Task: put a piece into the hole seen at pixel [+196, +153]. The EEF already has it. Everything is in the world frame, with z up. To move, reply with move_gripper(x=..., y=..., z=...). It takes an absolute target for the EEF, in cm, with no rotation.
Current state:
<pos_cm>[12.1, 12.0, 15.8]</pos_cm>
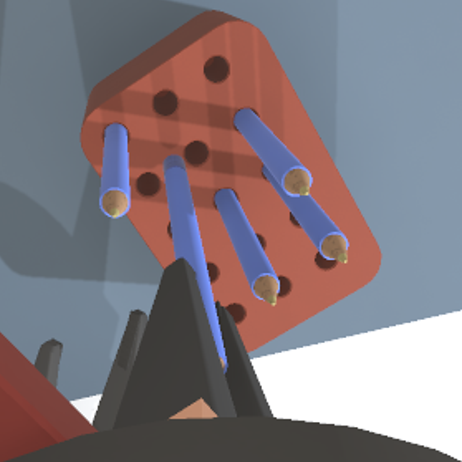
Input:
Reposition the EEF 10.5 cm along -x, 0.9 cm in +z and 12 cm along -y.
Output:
move_gripper(x=1.6, y=0.0, z=16.7)
